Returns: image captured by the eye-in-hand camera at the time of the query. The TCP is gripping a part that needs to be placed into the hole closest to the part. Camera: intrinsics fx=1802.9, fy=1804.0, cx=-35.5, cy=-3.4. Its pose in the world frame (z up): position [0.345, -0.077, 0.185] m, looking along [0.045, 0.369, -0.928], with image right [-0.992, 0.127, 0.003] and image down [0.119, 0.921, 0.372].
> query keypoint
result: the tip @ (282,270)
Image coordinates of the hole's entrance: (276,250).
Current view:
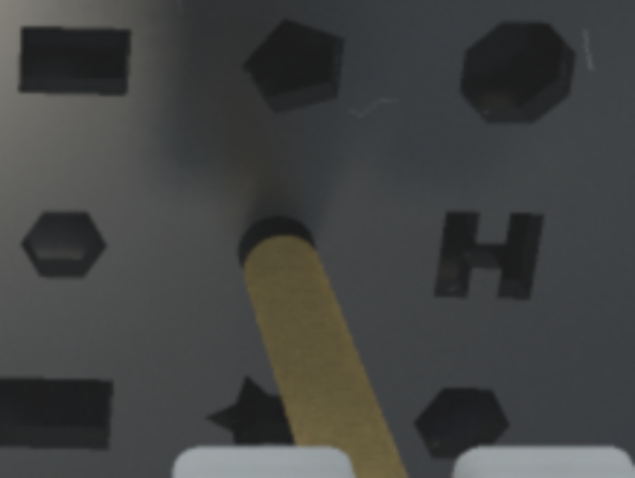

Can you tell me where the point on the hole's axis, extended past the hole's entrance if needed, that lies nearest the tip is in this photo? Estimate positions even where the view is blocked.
(283,270)
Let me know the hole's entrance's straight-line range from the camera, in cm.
19.0 cm
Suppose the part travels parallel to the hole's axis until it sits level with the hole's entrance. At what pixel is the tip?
(275,250)
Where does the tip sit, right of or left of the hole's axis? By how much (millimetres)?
Left, 0.1 mm
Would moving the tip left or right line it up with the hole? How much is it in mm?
Right, 0.1 mm
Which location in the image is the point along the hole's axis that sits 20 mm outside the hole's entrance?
(311,358)
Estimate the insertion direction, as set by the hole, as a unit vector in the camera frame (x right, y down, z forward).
[0.00, -0.37, 0.93]
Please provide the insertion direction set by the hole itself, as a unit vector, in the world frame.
[0.00, 0.00, -1.00]
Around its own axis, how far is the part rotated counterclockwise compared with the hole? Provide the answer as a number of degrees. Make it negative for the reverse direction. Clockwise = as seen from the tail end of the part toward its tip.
2
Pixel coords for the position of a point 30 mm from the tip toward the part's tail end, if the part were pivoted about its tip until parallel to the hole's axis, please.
(340,450)
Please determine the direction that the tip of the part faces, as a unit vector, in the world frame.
[0.01, 0.04, -1.00]
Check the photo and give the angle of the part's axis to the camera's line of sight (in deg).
30°
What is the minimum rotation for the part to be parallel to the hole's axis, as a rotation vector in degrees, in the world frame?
[-2, 0, 0]
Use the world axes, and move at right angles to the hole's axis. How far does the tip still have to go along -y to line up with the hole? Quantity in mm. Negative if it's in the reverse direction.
-0.1
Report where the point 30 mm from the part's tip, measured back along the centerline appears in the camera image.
(342,438)
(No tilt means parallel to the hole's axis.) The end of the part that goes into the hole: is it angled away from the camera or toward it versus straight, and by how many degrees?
Away from the camera, 2°
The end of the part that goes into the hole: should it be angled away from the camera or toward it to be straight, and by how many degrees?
Toward the camera, 2°
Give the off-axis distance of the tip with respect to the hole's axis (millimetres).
0.1 mm
